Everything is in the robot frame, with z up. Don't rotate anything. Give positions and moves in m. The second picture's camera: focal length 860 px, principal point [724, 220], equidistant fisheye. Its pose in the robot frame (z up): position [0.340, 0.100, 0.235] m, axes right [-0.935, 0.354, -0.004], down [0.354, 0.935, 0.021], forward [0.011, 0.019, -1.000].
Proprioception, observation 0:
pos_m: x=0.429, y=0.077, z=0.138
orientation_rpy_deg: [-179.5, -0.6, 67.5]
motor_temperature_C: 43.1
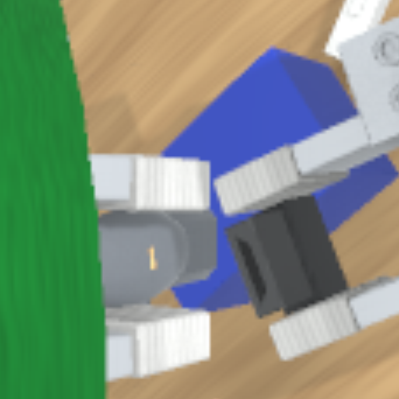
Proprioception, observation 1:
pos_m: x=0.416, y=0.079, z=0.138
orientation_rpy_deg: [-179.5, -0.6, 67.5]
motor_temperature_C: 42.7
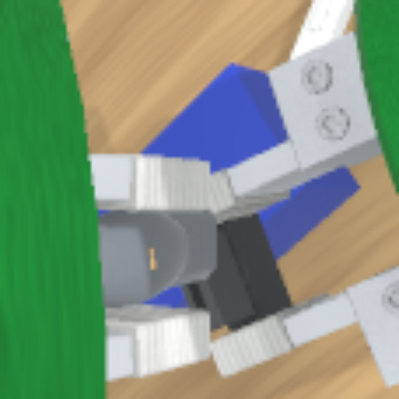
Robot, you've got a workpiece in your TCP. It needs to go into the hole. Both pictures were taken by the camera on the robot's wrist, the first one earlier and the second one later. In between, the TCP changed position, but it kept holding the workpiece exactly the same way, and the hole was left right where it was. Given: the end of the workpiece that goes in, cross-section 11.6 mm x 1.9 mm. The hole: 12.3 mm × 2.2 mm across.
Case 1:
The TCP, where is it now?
x=0.416, y=0.079, z=0.138
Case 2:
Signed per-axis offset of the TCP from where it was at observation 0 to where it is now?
x=-0.013, y=0.002, z=0.000
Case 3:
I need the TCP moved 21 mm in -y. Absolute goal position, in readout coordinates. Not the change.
x=0.416, y=0.058, z=0.138
